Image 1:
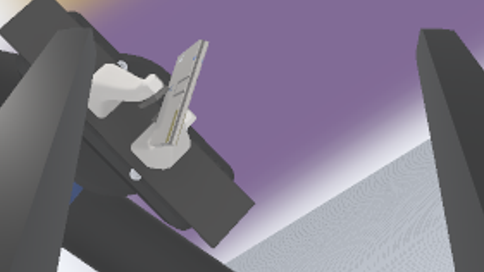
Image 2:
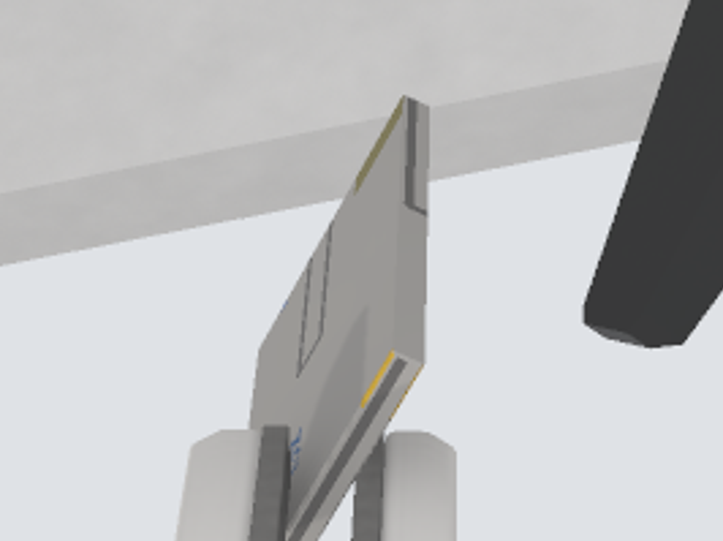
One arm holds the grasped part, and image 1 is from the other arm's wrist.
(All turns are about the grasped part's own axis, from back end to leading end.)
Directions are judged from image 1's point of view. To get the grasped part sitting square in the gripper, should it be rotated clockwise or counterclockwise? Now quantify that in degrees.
Clockwise, 27°
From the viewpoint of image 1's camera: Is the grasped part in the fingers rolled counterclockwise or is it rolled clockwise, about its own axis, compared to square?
Counterclockwise
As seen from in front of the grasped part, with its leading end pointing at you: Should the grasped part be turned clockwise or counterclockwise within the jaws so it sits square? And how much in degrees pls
Clockwise, 27°
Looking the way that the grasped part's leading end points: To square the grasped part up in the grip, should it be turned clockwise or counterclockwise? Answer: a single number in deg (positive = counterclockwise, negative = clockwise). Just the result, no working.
27
